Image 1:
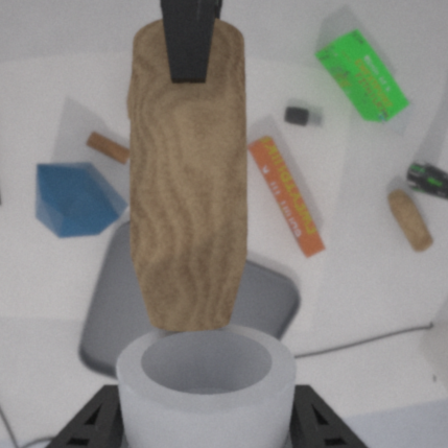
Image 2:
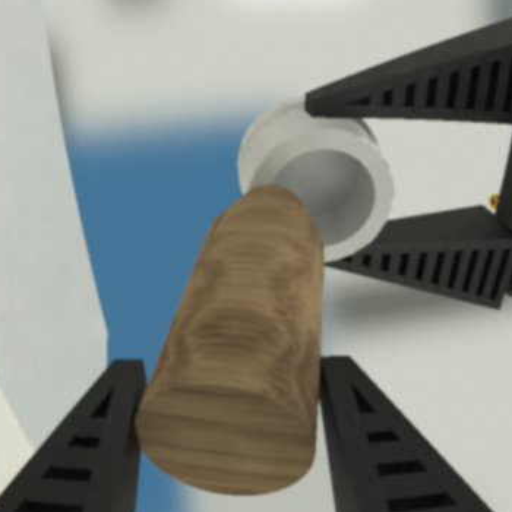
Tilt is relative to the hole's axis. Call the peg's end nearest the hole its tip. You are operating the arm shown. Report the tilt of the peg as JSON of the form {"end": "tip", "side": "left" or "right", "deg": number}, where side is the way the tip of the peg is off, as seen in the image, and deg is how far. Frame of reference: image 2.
{"end": "tip", "side": "right", "deg": 10}

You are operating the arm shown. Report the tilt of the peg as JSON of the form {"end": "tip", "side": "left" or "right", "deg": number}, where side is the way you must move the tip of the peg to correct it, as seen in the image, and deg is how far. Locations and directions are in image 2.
{"end": "tip", "side": "left", "deg": 10}

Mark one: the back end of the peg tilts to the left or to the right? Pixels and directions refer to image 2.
left

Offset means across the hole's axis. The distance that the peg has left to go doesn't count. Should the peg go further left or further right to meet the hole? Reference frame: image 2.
right

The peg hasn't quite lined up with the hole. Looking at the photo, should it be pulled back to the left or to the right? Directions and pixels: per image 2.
It should be pulled back to the right.
